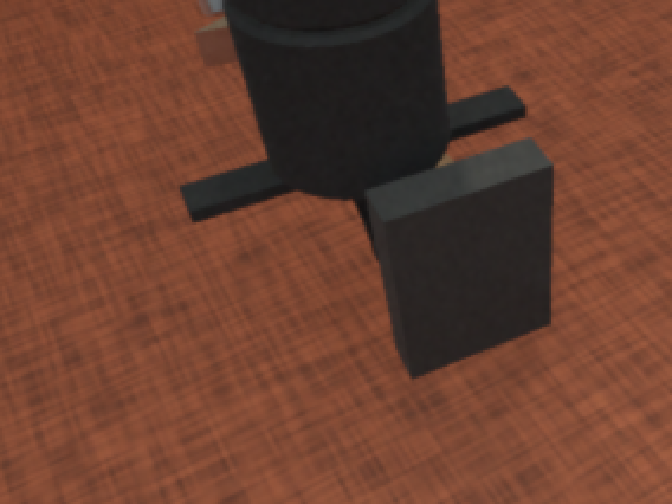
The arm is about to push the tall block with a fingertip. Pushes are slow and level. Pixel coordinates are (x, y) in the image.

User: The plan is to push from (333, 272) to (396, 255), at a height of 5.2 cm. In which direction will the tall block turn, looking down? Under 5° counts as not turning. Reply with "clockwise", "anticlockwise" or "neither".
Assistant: neither
